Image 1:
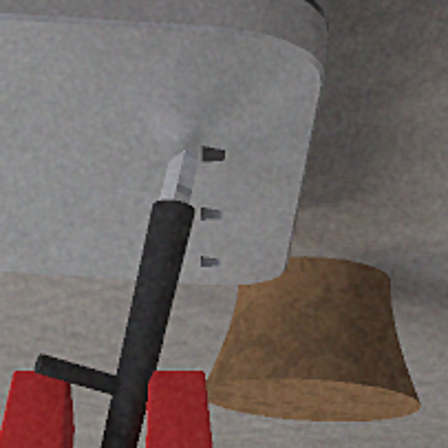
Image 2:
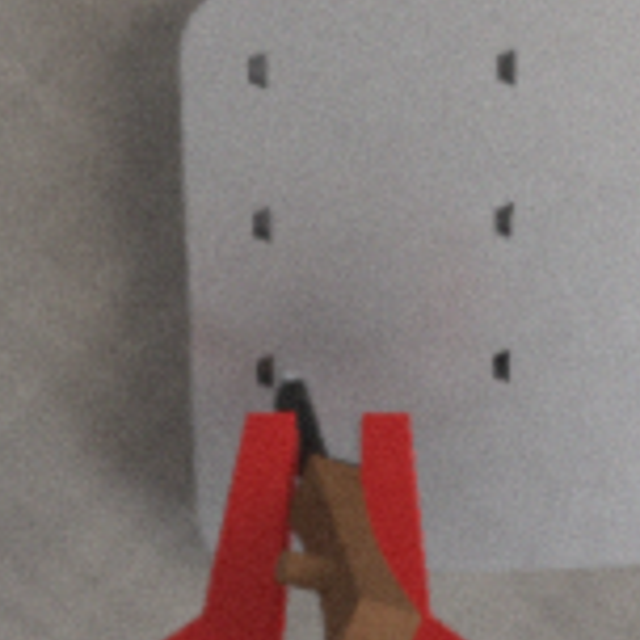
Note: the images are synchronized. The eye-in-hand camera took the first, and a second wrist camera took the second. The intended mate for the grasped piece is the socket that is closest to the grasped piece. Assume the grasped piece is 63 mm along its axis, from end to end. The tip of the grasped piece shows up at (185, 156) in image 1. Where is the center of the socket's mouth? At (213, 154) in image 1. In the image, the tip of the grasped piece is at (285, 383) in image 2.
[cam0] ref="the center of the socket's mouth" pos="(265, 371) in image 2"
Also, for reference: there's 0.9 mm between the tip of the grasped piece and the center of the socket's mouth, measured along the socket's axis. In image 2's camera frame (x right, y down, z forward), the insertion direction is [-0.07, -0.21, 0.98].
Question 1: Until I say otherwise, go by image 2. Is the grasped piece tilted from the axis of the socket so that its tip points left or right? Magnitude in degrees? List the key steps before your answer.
Tip at (285, 383)
50 mm back along its center line: (349, 571)
If it were straight, that would be at (273, 579)
The difference has a component of 75.1 px right
At about 10.54 px/mm, that's 75.1 / 10.54 = 7.1 mm
Its tail end leans asin(7.1 / 50) = 8° that way, so its tip points left
Answer: Left, 8°
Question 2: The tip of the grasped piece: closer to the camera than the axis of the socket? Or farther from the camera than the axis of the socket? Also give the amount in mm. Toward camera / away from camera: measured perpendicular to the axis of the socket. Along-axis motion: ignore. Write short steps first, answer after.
Image 2: tip at (285, 383), socket at (265, 371)
Image 1: tip at (185, 156), socket at (213, 154)
Let g be the gap along the axis, d the offset away from image 2's camera, and s the offset to the right in image 2
s ≈ 2.8 mm
In image 2 it looks 1.3 mm out along the axis: 0.36 g + 0.93 d - 0.02 s = 1.3
In image 1 it looks 0.3 mm out along the axis: 0.94 g - 0.34 d - 0.03 s = 0.3
Solving: g = 0.8 mm, d = 1.1 mm
Answer: Farther, 1.1 mm
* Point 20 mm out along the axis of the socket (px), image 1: (199, 347)
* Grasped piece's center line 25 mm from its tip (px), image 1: (130, 398)
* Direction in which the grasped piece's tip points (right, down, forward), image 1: [0.21, -0.91, 0.36]
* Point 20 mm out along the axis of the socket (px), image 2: (258, 433)
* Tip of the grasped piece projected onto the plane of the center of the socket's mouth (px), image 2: (285, 381)
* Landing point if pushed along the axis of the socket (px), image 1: (186, 148)
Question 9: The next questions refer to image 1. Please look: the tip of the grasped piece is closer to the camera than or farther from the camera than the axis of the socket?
Closer
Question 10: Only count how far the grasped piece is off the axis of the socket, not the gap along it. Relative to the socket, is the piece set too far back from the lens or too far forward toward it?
Too far forward toward the lens, 1.3 mm.
